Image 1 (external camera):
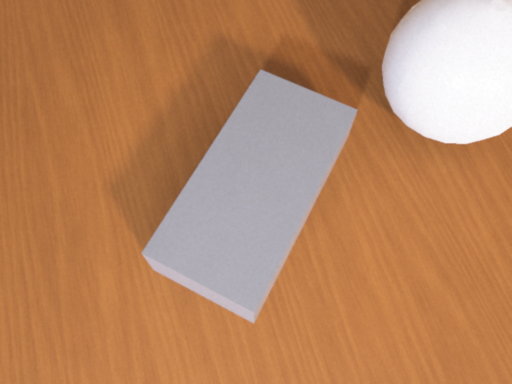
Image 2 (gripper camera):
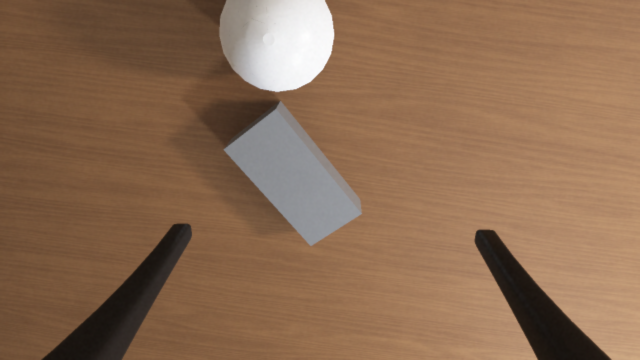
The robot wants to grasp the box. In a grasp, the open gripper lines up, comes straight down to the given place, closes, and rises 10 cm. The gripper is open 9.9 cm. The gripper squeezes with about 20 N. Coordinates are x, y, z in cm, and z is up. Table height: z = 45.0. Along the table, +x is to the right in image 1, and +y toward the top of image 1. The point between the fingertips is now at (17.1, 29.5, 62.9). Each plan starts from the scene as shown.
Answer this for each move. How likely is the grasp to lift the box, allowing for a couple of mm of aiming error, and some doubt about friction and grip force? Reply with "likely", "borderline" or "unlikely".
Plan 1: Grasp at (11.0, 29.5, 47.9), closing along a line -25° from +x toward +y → unlikely
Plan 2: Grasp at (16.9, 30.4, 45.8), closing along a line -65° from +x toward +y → unlikely
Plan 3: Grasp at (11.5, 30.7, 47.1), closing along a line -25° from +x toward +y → likely
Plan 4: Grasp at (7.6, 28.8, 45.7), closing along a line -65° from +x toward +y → unlikely
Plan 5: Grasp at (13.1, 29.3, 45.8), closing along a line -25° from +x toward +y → likely
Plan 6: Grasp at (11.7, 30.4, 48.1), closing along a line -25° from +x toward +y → unlikely
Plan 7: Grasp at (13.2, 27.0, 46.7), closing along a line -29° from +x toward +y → unlikely
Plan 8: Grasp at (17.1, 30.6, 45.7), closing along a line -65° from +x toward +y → unlikely
